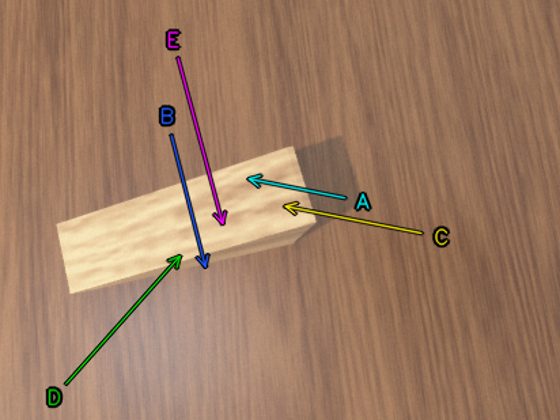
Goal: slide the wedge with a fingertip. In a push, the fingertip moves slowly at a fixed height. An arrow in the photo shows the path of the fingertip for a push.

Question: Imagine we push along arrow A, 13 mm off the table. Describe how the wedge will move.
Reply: It slides, and turns counterclockwise by about 20° (seen from above).
